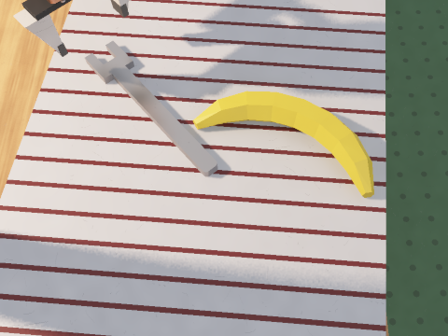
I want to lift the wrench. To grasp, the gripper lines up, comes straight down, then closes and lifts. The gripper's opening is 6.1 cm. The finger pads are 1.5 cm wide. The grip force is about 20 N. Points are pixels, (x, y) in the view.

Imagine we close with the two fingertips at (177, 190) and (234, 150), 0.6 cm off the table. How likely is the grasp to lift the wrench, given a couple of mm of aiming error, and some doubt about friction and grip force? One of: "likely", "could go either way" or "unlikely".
could go either way
